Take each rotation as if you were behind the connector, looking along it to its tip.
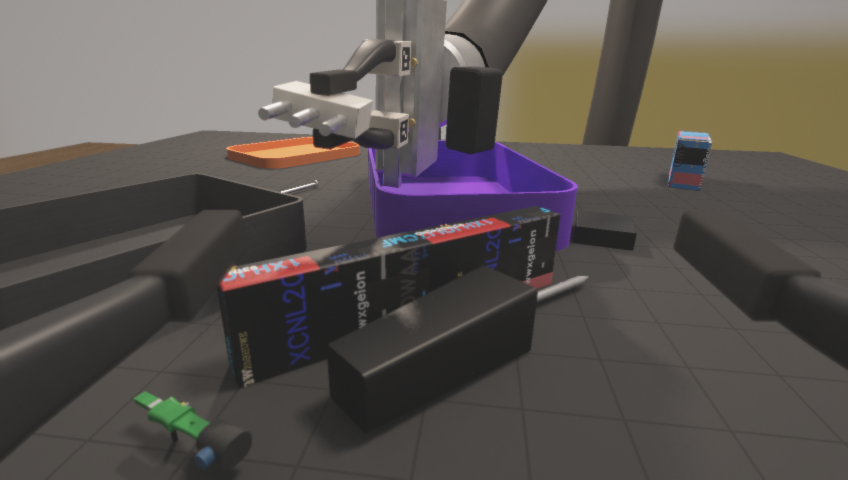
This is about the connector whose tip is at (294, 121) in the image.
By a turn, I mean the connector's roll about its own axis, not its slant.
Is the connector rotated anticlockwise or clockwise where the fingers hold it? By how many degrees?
10° anticlockwise
